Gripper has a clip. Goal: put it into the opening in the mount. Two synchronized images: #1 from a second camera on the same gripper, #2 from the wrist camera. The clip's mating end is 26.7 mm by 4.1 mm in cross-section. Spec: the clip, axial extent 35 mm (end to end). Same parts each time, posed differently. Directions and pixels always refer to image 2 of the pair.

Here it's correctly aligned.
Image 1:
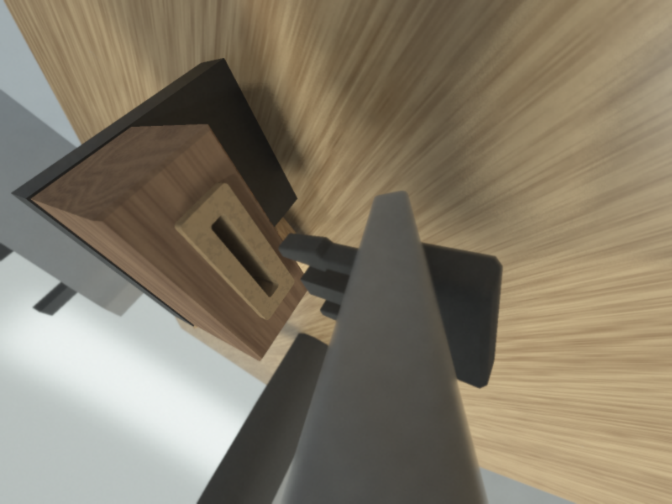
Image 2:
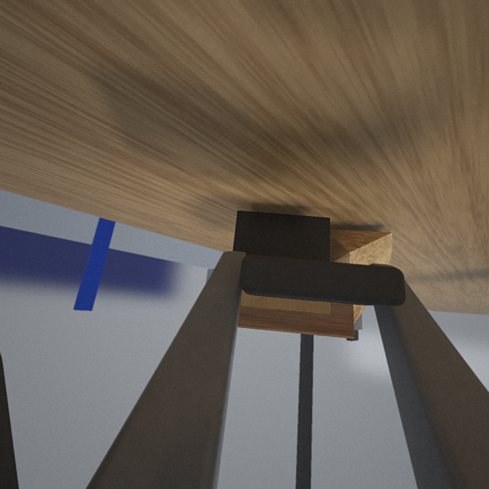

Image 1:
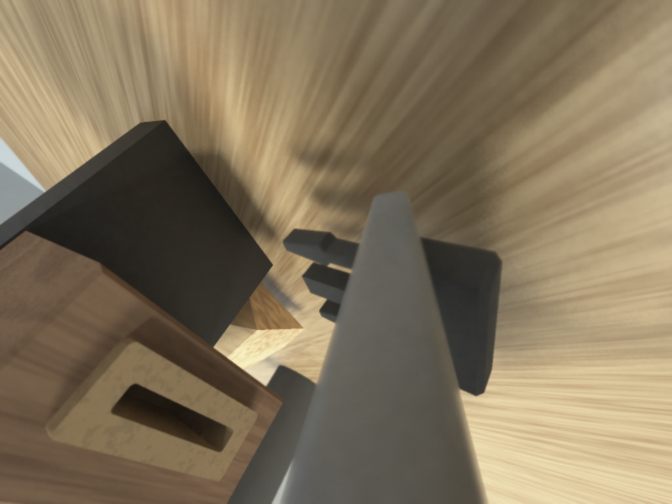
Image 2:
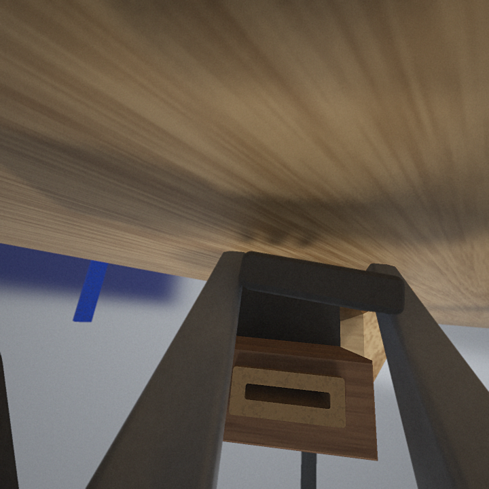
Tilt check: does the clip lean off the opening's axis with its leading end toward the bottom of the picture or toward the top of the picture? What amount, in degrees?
Up, 3°

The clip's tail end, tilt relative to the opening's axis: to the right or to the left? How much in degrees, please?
0°

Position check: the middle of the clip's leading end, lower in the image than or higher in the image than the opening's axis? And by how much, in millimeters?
Higher, 33.1 mm
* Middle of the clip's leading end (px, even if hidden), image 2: (293, 288)

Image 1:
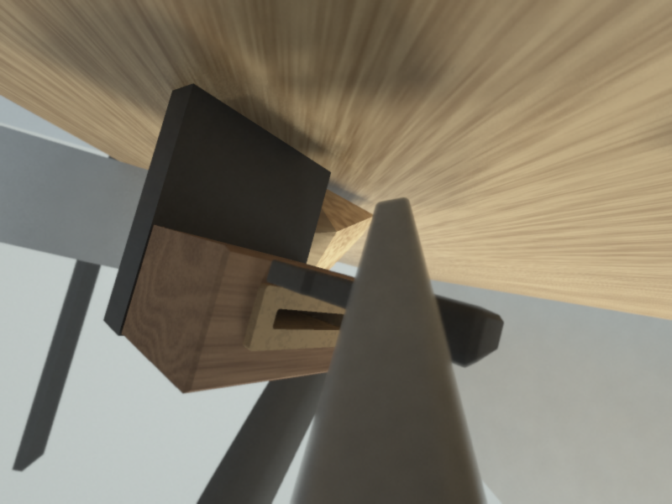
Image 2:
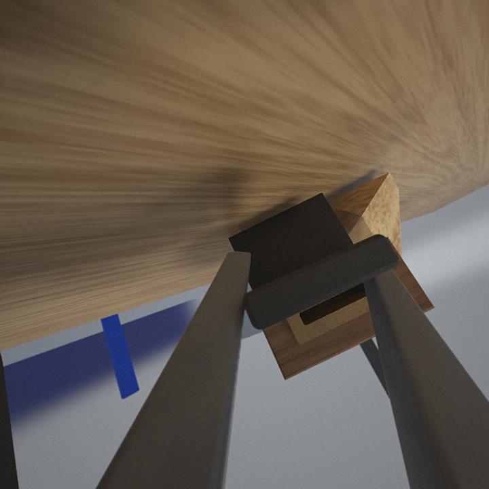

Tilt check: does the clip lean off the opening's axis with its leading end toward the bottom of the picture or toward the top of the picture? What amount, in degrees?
Down, 2°

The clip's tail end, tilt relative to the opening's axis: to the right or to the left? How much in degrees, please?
Right, 6°

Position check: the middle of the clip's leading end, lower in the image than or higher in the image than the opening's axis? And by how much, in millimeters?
Higher, 4.0 mm
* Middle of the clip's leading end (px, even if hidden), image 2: (293, 290)
